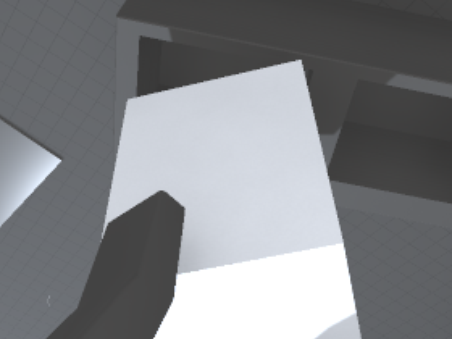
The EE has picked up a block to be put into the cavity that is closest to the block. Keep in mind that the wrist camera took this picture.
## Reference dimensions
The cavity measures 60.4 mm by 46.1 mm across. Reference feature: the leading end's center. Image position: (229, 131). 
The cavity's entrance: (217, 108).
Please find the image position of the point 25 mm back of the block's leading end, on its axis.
(231, 179)
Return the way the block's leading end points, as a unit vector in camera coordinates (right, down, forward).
[-0.05, -0.67, 0.74]
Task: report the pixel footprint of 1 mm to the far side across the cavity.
2.3
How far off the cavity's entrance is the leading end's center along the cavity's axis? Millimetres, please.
11.7 mm
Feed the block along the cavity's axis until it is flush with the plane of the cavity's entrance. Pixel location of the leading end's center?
(233, 112)
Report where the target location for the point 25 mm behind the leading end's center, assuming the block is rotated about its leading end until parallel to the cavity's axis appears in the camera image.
(220, 176)
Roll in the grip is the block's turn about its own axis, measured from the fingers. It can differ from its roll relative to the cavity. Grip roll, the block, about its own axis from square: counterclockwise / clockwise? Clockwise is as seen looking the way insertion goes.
Clockwise
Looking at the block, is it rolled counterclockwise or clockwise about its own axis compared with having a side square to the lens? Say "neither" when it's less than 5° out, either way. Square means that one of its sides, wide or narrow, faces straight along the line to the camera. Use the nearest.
Counterclockwise
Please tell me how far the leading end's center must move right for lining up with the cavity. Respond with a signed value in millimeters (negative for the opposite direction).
-5.9
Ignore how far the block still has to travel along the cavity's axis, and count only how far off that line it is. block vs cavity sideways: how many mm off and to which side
5.9 mm, right
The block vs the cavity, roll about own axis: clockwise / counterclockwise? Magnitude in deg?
22.9° counterclockwise
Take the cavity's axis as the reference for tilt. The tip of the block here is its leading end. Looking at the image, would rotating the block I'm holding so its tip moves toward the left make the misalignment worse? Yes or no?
Yes
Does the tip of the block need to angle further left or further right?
Further right
